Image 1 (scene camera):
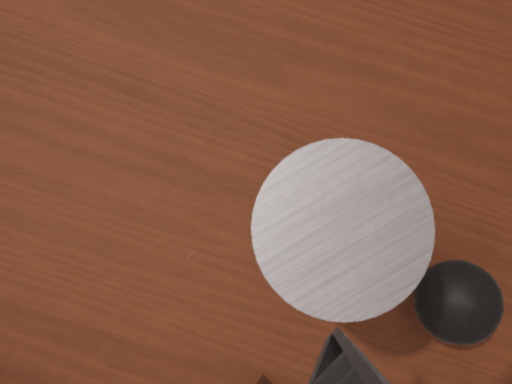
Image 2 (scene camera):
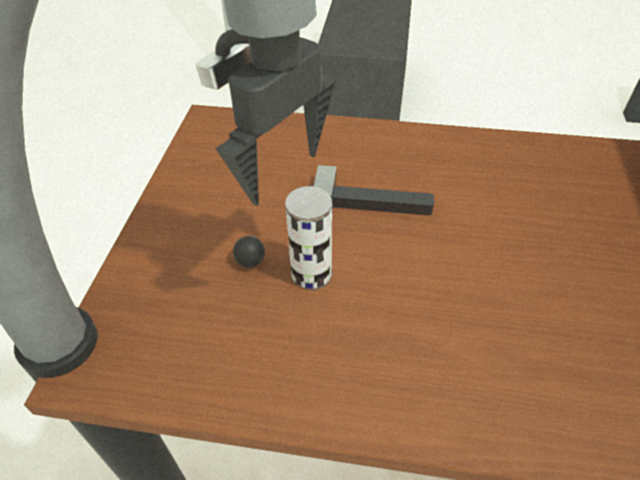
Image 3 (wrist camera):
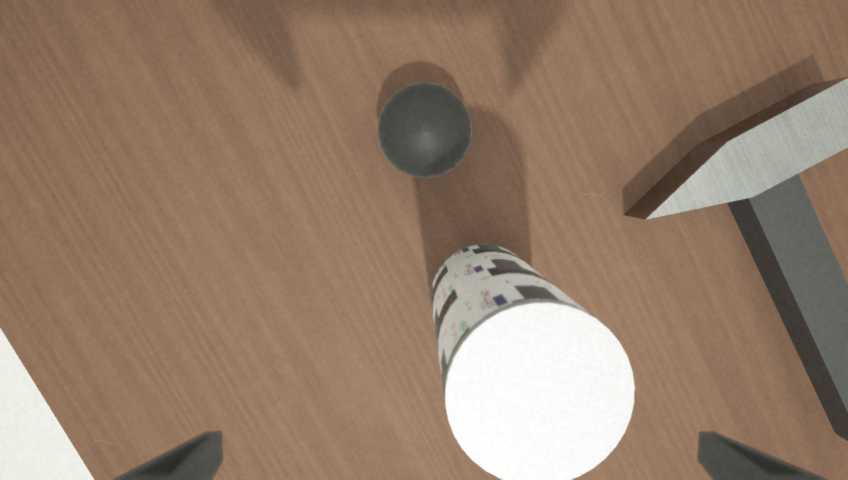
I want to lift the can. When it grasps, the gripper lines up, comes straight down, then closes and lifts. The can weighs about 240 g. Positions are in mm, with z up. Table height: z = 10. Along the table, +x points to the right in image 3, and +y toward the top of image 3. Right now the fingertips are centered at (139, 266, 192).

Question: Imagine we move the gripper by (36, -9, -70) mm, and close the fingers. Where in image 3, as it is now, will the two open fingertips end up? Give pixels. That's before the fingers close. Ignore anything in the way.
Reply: (412, 367) and (700, 368)

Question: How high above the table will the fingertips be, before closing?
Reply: 112 mm

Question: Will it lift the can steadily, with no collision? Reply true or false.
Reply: true

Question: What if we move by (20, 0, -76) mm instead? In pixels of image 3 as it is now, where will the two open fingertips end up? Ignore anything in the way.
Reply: (360, 334) and (642, 335)

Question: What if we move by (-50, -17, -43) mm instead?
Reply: (89, 431) and (432, 431)

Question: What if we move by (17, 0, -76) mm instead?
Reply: (352, 334) and (634, 335)

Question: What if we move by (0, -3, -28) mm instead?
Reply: (261, 403) and (640, 404)

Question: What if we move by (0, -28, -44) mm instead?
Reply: (280, 469) and (615, 469)

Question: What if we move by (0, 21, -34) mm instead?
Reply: (264, 298) and (635, 300)
